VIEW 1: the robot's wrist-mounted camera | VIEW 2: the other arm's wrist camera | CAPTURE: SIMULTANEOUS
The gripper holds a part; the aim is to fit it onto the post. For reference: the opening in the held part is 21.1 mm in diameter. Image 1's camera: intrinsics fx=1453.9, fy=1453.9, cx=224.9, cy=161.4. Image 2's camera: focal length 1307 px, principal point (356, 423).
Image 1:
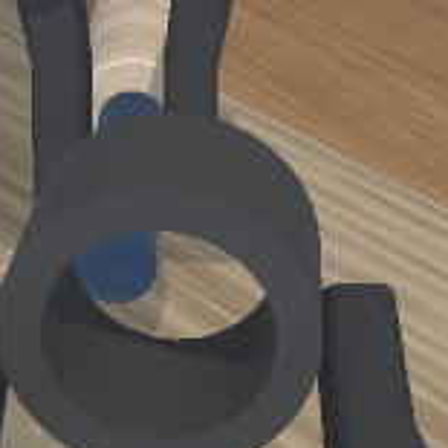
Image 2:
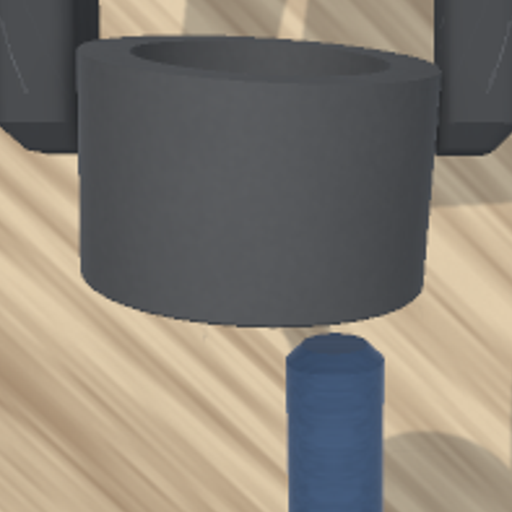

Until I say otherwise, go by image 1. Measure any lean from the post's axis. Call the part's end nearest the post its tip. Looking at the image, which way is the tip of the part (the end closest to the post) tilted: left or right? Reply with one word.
right

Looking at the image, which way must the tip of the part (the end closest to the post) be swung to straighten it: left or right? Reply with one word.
left

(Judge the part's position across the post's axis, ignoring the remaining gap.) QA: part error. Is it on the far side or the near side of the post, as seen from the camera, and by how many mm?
Near side, 8 mm

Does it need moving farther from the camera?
Yes.

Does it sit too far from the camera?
No.

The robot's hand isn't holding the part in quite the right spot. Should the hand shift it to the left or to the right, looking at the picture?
It should shift it to the left.

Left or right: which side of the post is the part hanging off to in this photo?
right
